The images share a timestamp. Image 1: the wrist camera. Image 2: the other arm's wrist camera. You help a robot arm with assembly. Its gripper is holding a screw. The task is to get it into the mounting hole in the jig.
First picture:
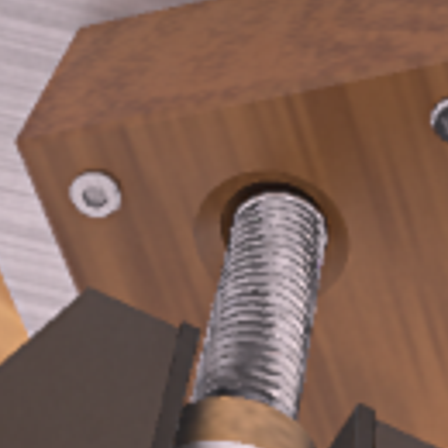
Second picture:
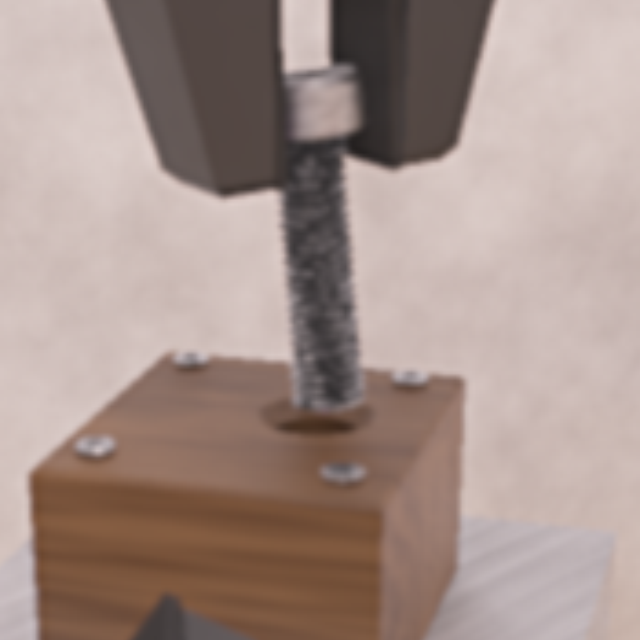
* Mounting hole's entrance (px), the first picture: [271, 240]
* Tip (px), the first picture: [279, 230]
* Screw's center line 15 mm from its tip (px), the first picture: [258, 339]
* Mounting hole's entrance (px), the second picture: [316, 415]
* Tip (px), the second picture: [329, 402]
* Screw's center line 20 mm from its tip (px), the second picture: [314, 220]
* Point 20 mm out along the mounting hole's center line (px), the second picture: [318, 237]
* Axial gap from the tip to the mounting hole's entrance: 2.2 mm
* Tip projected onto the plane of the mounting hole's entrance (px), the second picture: [329, 421]
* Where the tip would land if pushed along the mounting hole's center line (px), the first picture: [283, 217]
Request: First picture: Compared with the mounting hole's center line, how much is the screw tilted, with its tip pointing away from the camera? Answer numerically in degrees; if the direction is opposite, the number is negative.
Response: -5.0
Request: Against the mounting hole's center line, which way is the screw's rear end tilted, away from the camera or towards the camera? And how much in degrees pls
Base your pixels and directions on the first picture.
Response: 5.0 deg away
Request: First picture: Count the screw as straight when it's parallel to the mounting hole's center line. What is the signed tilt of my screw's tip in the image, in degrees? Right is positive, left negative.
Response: -2.3°
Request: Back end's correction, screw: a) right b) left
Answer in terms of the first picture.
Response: b
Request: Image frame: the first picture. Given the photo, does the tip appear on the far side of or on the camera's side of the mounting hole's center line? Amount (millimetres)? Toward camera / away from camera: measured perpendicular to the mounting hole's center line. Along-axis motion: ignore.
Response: 2.4 mm to the camera's side
